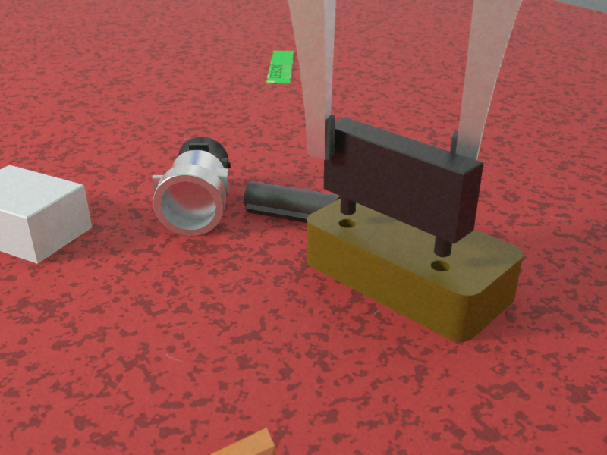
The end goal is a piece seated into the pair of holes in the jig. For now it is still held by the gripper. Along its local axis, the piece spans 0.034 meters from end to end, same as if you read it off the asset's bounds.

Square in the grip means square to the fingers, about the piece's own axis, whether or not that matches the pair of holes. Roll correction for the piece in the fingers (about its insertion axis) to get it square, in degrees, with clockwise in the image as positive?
-23.2°

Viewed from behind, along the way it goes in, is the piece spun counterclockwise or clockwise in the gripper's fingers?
clockwise

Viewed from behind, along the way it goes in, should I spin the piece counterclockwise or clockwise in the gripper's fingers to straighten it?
counterclockwise
